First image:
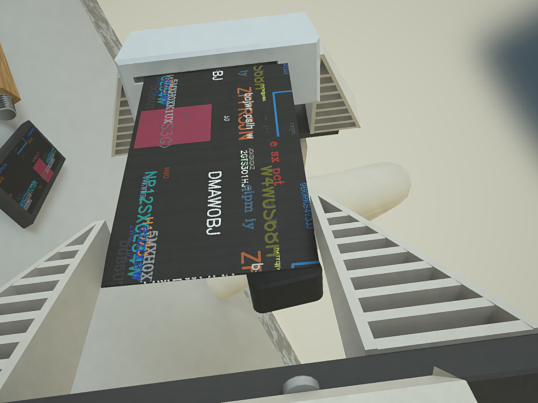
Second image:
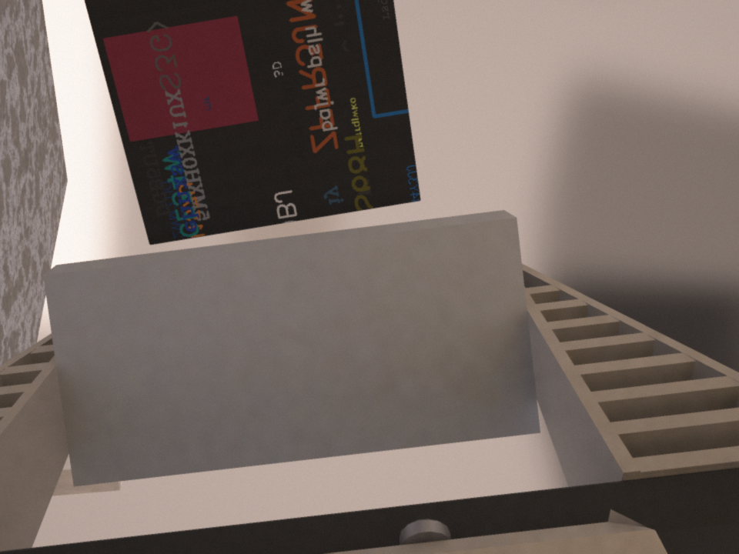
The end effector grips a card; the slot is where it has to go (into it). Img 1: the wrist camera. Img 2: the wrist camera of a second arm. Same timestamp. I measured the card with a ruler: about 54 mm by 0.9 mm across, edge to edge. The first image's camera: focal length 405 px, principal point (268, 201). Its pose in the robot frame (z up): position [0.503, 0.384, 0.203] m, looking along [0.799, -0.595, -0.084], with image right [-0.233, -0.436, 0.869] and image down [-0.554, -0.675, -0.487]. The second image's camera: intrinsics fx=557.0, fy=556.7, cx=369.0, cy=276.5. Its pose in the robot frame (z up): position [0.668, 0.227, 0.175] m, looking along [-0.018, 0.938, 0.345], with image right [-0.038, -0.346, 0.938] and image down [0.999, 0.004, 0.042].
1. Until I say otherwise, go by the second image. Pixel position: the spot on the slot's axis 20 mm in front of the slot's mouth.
(251, 140)
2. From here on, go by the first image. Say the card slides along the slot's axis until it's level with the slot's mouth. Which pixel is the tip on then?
(216, 67)
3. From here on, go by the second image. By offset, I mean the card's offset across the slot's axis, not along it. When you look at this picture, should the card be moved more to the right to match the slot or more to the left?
left
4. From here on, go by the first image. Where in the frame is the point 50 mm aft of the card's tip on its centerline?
(212, 169)
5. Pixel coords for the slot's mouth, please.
(205, 72)
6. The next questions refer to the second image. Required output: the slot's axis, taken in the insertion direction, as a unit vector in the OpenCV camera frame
[0.12, 0.99, 0.04]
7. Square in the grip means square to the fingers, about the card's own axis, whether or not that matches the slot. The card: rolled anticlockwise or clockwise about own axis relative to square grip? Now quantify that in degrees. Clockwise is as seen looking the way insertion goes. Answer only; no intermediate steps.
0°
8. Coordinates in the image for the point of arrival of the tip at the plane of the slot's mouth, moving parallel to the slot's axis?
(287, 241)
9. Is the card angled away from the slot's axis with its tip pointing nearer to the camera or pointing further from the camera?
Further
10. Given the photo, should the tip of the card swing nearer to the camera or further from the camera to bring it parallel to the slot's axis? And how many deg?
Nearer, 12°
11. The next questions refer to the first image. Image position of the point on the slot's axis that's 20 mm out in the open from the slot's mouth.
(203, 94)
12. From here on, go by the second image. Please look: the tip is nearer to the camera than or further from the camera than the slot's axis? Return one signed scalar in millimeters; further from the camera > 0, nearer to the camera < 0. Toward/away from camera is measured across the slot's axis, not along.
0.6
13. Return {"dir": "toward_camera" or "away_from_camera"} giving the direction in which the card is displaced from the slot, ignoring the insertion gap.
{"dir": "away_from_camera"}
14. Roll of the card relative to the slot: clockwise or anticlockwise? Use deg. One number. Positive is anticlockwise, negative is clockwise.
1
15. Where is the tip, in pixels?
(285, 222)
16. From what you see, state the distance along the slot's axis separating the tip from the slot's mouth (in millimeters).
3.6 mm
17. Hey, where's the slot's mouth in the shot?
(264, 243)
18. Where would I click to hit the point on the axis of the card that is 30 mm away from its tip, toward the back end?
(252, 62)
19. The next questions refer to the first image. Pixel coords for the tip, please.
(216, 71)
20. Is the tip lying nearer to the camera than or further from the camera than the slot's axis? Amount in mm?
Nearer, 2.4 mm
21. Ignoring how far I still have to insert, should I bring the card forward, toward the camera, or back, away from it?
I should bring it back.
